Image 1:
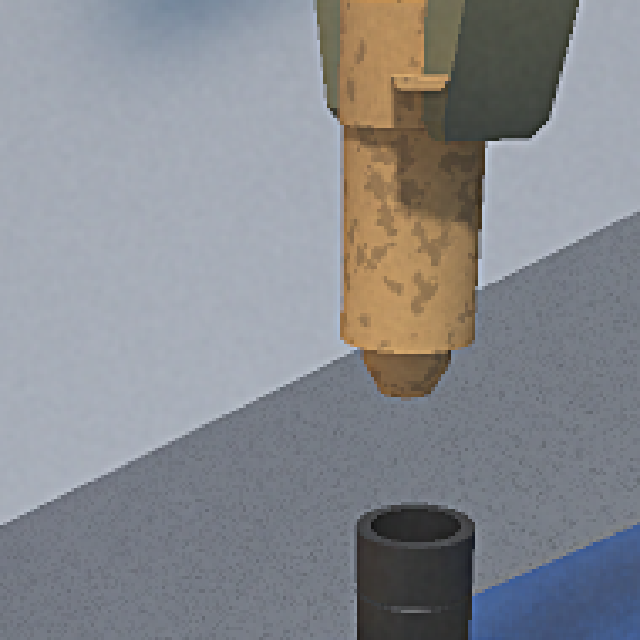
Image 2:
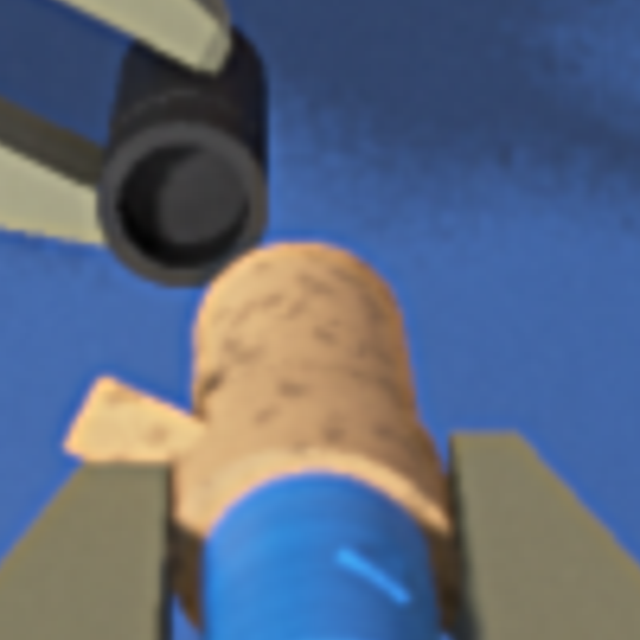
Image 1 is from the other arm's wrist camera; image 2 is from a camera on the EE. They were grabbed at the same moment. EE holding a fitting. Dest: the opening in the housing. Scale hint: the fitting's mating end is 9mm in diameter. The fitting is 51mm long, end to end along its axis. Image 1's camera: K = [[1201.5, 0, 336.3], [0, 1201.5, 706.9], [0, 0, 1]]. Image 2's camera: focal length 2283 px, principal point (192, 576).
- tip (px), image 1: (405, 391)
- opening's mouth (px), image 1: (415, 525)
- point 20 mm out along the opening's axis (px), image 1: (419, 322)
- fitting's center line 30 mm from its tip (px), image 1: (417, 59)
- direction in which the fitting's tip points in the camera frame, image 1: [-0.01, 0.87, 0.49]
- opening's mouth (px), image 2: (182, 207)
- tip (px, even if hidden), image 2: (297, 306)
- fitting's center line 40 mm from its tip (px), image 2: (318, 624)
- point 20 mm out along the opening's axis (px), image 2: (174, 316)
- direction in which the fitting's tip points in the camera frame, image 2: [0.01, -0.50, 0.86]
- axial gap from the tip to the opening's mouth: 11 mm
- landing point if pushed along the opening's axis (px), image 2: (294, 246)
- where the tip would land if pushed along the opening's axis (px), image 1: (403, 496)
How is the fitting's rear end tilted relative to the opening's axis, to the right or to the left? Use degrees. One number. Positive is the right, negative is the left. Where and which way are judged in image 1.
1
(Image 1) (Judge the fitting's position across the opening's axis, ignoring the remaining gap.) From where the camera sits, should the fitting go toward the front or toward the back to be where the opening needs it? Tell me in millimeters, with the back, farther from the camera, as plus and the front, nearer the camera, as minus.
-8 mm
